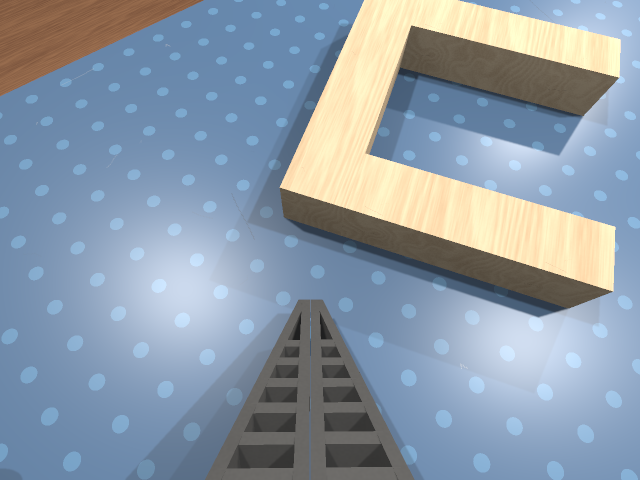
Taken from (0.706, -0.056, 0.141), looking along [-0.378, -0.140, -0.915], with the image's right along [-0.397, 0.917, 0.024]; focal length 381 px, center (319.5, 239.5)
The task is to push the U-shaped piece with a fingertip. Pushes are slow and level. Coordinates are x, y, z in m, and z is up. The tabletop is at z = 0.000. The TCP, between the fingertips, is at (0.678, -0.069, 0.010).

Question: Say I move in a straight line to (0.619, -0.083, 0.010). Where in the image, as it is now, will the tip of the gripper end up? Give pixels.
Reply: (336, 165)

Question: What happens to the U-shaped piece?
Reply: It slides, and turns clockwise by about 10° (seen from above).

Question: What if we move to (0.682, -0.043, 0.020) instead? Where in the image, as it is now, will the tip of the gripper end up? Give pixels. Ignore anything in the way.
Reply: (381, 348)

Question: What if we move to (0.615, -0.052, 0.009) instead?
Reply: (411, 185)
